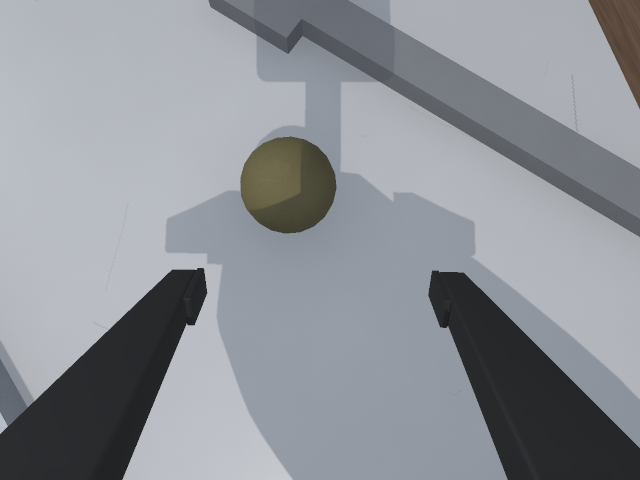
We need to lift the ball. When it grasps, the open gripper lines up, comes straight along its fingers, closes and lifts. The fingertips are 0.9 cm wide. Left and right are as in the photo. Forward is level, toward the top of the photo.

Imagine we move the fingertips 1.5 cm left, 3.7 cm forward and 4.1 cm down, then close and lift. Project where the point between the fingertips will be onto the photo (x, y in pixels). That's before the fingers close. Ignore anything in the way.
(281, 198)

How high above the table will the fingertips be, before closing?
3.2 cm

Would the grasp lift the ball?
No
